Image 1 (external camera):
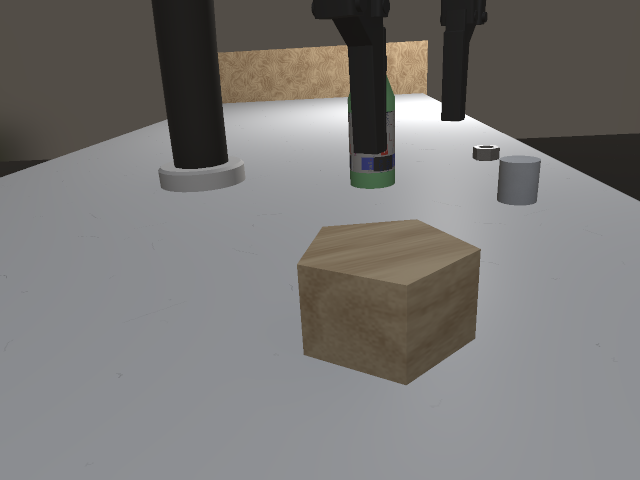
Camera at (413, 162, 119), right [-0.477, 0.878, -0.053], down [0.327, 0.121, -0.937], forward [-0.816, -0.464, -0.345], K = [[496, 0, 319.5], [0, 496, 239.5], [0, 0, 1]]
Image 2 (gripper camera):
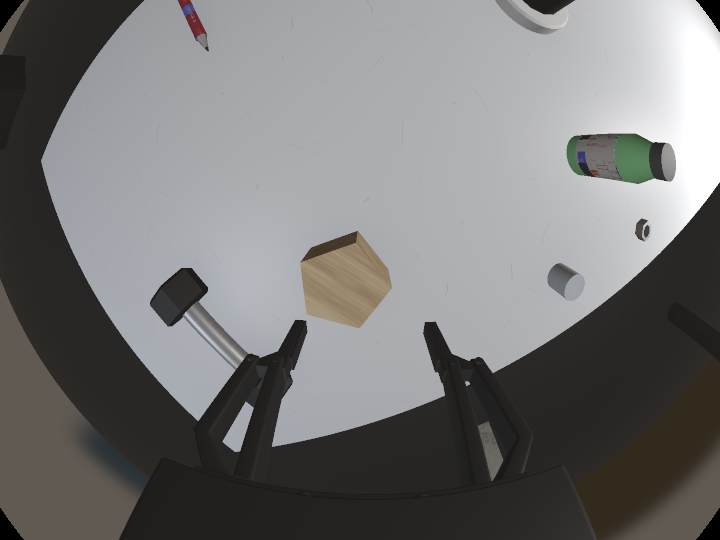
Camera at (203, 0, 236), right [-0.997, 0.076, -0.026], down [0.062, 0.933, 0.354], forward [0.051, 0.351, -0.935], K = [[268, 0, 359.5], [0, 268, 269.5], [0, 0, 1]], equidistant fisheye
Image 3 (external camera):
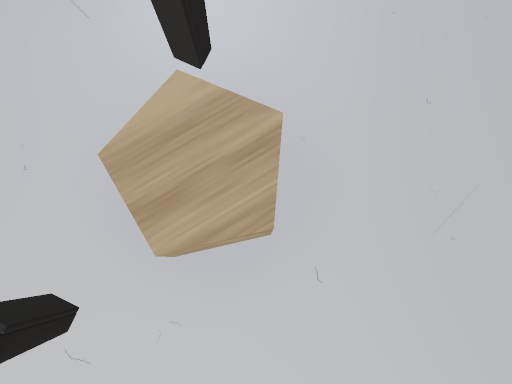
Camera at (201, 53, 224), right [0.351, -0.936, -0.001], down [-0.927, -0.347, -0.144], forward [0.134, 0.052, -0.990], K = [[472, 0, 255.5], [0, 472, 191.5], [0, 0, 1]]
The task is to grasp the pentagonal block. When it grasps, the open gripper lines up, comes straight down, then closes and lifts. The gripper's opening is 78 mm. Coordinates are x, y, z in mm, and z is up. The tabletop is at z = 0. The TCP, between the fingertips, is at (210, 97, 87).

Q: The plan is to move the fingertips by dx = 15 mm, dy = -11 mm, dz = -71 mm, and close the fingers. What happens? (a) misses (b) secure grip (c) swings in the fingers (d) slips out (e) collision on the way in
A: b

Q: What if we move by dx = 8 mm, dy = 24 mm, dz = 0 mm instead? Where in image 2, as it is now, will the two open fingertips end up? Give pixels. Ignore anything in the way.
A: (302, 353) and (411, 356)

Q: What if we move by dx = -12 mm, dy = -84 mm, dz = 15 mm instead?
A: (300, 198) and (453, 201)

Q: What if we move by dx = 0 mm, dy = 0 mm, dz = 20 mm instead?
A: (300, 343) and (429, 345)

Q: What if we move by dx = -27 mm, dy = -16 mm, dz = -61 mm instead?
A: (349, 269) and (441, 270)

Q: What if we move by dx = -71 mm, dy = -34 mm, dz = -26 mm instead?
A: (407, 258) and (507, 261)

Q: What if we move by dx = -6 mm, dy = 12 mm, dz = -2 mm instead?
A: (319, 338) and (431, 339)

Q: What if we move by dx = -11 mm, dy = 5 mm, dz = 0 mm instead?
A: (324, 331) and (439, 332)

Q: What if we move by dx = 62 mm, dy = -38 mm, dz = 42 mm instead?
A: (177, 307) and (309, 316)
